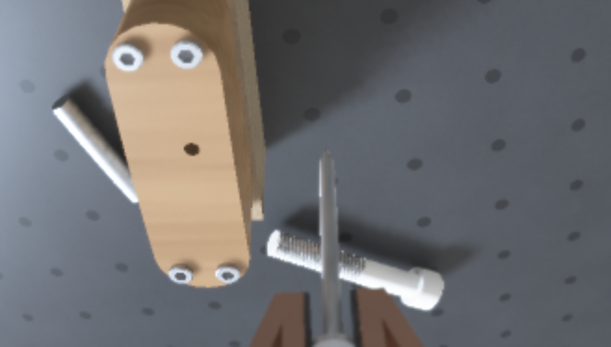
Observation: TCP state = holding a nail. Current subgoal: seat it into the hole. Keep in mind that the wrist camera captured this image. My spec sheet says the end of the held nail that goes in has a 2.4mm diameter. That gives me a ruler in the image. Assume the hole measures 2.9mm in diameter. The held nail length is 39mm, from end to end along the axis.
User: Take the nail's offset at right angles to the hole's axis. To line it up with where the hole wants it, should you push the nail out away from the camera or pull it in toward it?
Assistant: Push out
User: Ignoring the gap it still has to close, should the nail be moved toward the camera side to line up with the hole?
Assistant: No
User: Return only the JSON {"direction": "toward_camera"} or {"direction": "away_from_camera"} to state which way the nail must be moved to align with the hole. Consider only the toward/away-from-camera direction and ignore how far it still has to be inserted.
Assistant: {"direction": "away_from_camera"}
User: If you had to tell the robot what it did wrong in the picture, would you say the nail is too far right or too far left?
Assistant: I'd say it's too far right.
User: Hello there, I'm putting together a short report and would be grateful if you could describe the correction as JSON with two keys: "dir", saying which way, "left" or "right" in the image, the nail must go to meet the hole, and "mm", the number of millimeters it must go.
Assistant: {"dir": "left", "mm": 22.7}
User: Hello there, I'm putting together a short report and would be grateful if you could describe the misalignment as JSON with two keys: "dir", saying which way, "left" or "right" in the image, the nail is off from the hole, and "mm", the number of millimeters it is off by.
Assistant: {"dir": "right", "mm": 22.7}
